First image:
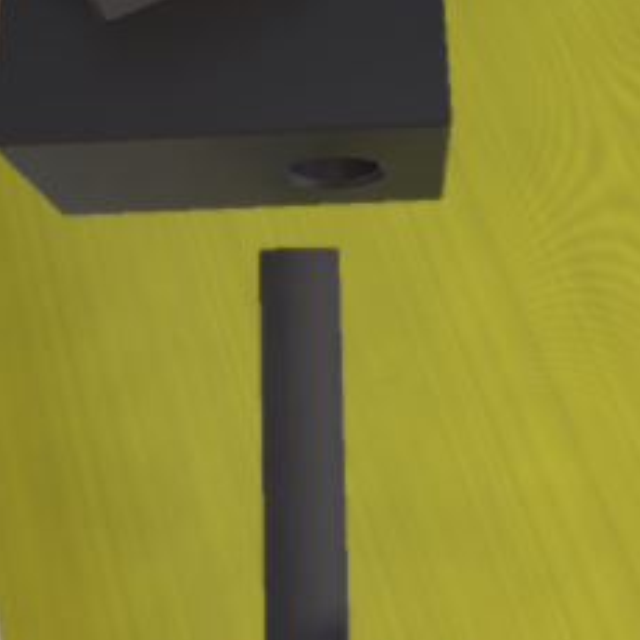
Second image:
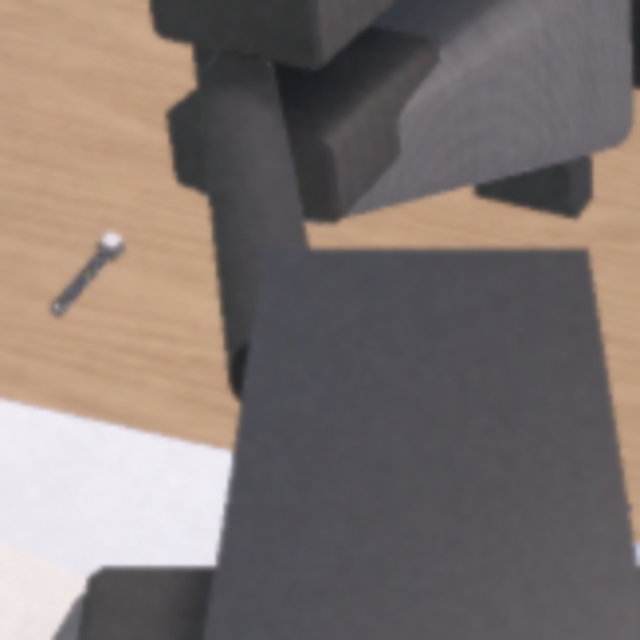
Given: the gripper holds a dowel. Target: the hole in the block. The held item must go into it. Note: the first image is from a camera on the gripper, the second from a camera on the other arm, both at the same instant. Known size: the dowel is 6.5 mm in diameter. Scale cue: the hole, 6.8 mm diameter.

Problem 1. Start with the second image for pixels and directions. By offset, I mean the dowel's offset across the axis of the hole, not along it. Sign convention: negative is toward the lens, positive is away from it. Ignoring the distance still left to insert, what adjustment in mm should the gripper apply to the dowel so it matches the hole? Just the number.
-4.0
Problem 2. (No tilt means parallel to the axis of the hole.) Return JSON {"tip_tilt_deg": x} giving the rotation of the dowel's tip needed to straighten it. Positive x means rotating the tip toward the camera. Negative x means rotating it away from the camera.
{"tip_tilt_deg": -1.5}
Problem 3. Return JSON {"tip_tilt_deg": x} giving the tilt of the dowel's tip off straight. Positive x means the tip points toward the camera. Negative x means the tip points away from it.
{"tip_tilt_deg": 1.5}
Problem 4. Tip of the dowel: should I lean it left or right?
Left.
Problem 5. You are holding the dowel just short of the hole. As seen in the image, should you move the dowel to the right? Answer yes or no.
Yes
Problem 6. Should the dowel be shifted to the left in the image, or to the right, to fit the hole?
It should be shifted to the right.
